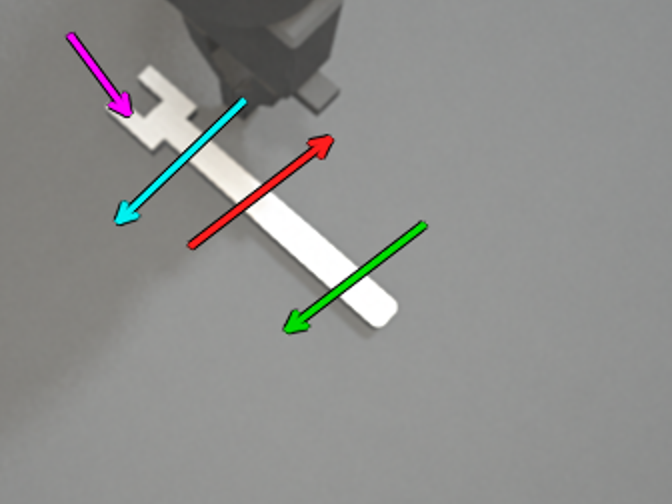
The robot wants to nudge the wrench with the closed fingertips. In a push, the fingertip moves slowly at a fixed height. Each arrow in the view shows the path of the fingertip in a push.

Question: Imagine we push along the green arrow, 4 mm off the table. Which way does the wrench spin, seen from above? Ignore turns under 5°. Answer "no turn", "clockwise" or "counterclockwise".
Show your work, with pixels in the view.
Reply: The push goes from (423, 225) to (288, 329).
In the view, it goes mostly left.
The center of mass is at (240, 190).
The push's line passes below the center of mass.
Pushing left, below the center of mass, turns it clockwise.
Answer: clockwise
